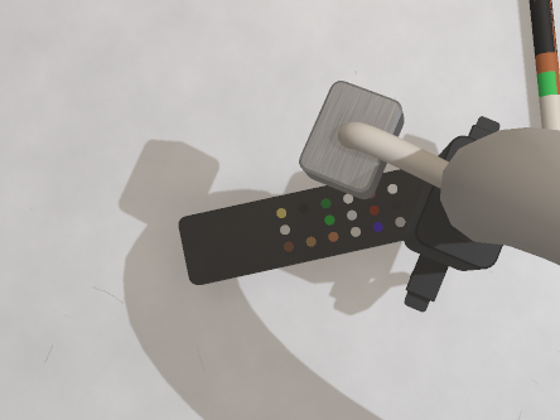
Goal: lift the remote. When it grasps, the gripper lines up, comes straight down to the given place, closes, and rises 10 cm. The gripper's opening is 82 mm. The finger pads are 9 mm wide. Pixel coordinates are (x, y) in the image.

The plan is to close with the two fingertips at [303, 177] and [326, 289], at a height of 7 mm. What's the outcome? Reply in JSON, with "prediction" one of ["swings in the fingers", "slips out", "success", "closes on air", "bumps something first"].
{"prediction": "success"}
